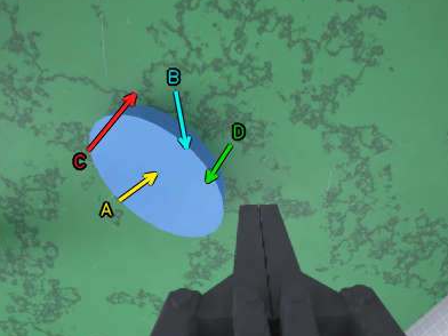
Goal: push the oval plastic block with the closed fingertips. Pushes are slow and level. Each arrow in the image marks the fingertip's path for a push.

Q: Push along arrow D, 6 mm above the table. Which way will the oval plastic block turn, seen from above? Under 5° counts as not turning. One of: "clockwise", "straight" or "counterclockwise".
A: clockwise
